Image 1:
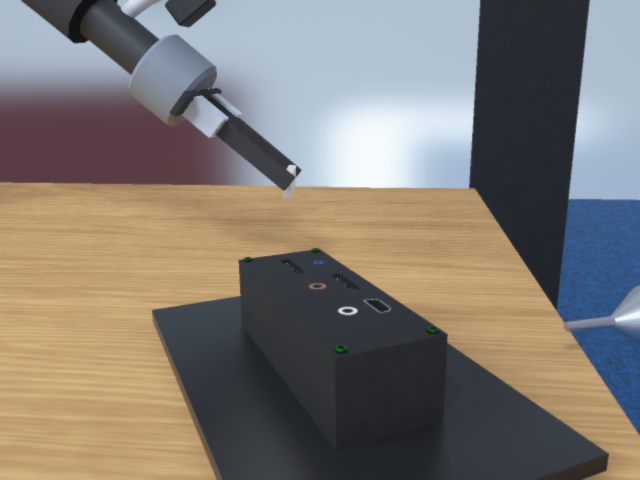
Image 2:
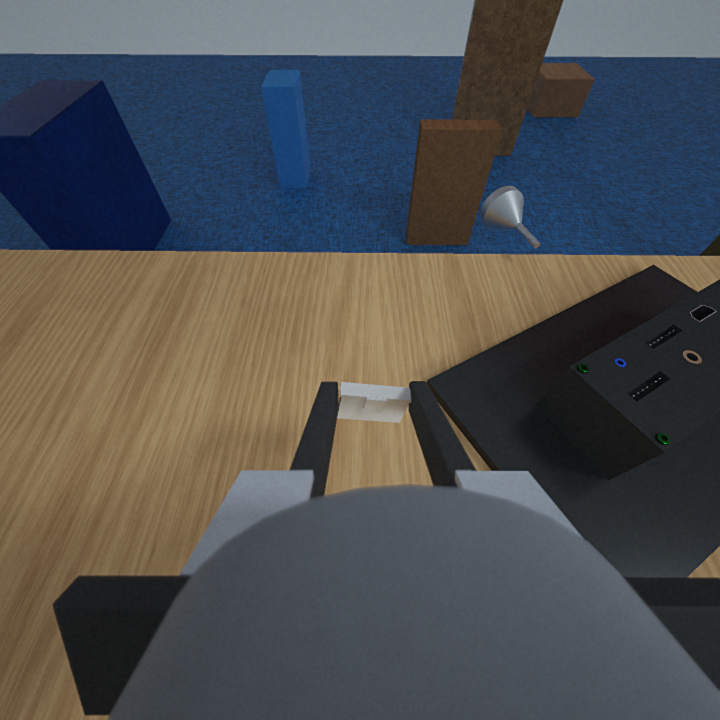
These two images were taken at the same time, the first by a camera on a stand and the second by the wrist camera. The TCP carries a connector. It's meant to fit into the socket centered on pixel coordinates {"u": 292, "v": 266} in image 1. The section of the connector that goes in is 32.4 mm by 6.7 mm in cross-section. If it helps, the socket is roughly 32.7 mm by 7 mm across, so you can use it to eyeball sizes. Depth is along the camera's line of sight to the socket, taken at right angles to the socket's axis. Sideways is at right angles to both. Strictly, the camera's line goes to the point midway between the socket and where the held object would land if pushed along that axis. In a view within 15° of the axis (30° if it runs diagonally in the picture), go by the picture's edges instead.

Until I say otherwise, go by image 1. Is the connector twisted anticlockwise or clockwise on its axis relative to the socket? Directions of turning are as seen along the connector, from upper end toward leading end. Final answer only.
clockwise

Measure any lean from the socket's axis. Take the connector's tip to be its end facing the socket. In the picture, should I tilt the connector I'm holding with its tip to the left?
No

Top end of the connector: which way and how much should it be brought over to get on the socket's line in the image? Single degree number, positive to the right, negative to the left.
-3°

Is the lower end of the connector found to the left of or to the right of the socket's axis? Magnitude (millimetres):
1.3 mm left

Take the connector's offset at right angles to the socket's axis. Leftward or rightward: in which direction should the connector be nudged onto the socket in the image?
Rightward

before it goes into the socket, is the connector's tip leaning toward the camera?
no

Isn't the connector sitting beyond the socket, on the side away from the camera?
Yes

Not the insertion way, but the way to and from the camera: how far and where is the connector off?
174.4 mm too far from the camera

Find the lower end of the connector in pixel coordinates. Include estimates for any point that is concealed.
[289, 192]

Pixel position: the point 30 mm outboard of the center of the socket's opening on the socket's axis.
[291, 225]

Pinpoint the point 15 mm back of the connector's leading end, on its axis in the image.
[289, 177]

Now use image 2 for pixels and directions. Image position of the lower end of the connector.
[368, 415]

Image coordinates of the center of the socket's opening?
[648, 385]

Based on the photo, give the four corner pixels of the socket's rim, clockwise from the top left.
[626, 392], [660, 370], [670, 378], [636, 401]

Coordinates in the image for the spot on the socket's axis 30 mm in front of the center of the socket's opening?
[687, 357]

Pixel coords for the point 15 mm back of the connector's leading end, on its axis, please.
[373, 399]

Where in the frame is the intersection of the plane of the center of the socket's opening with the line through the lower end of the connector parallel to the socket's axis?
[367, 429]

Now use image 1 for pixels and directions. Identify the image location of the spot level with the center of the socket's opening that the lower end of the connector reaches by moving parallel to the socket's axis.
[289, 210]
